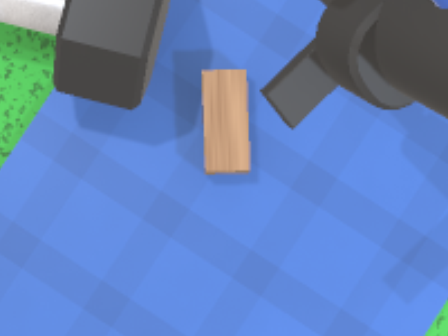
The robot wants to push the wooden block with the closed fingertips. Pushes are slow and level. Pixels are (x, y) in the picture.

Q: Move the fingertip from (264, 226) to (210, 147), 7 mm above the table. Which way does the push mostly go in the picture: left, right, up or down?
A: up

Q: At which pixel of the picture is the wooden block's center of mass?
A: (225, 122)

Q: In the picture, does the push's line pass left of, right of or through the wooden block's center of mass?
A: Left of it

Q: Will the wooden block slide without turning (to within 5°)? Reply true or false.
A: false
